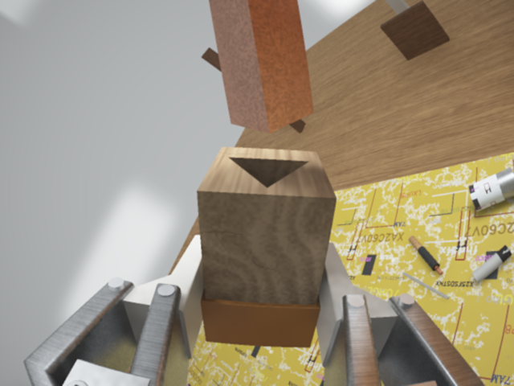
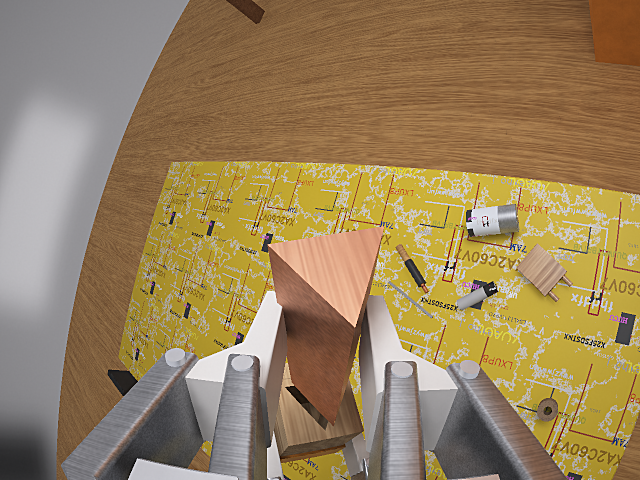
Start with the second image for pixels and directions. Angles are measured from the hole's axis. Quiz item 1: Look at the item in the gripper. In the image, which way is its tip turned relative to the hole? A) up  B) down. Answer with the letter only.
A

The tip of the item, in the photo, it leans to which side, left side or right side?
right

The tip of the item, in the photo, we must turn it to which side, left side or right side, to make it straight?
left

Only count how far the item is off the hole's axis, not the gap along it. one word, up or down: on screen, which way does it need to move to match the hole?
up

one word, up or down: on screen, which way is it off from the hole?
down

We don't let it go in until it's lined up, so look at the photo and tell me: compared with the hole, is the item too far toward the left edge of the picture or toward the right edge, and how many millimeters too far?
Toward the right edge, 1 mm

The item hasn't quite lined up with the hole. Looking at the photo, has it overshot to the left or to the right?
It has overshot to the right.
